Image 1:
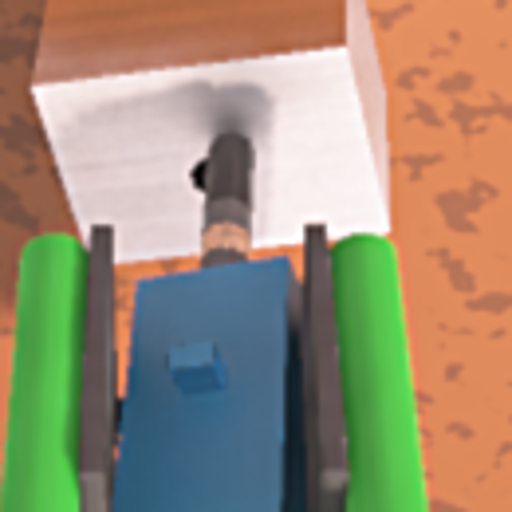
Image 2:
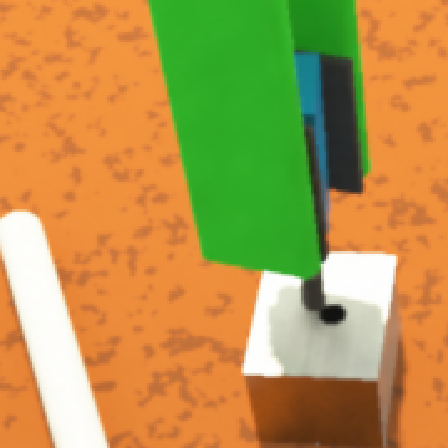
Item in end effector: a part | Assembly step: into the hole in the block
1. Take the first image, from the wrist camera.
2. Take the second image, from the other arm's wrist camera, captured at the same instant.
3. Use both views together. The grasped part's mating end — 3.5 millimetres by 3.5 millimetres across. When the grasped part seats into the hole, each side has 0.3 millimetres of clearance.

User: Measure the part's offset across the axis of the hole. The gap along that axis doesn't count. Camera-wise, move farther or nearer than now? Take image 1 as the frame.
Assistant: Farther
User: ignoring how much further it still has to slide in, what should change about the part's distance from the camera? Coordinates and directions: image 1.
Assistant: make it farther
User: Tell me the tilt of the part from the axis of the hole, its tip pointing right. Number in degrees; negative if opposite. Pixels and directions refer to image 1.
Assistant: 0
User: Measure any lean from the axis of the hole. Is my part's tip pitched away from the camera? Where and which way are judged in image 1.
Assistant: No.
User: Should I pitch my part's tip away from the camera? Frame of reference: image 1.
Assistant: Yes.
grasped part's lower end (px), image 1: (232, 148)
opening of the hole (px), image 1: (217, 177)
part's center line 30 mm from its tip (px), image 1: (211, 478)
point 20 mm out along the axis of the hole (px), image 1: (203, 378)
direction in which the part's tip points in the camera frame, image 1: [0.06, -0.57, 0.82]
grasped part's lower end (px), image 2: (314, 303)
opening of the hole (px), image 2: (332, 314)
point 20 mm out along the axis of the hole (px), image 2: (320, 214)
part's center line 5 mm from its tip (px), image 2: (311, 279)
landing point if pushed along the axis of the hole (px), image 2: (314, 304)
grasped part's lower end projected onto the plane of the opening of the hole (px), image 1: (232, 146)
